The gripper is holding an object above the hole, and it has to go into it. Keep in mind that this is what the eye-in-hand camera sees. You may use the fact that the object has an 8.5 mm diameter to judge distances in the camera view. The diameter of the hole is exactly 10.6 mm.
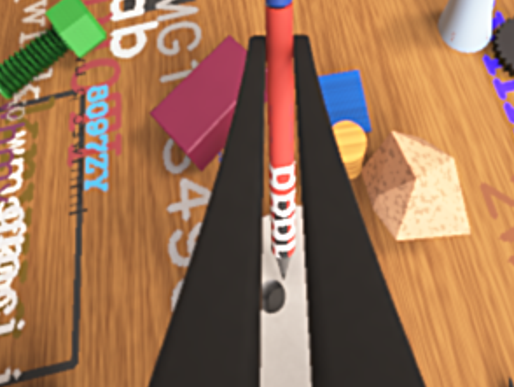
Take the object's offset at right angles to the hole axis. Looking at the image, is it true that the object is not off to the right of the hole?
No
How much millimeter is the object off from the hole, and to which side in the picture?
5 mm to the right
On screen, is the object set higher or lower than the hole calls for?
higher
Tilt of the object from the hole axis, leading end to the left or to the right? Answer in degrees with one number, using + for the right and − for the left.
-5.2
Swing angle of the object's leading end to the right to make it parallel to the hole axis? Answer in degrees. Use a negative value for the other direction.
+5.2
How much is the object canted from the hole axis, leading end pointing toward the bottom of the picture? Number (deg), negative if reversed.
+31.8
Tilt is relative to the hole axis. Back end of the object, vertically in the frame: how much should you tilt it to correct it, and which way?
31.8°, down
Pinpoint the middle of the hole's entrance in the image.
(271, 296)
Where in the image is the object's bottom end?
(283, 278)
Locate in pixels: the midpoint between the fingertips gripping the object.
(279, 40)
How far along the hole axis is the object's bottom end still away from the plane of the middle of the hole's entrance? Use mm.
Unclear from nearly end-on: about 0 to 9 mm. A look from the side would settle it.
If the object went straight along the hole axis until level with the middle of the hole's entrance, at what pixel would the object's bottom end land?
(284, 279)
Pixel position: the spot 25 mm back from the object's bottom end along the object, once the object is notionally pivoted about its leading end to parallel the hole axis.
(274, 269)
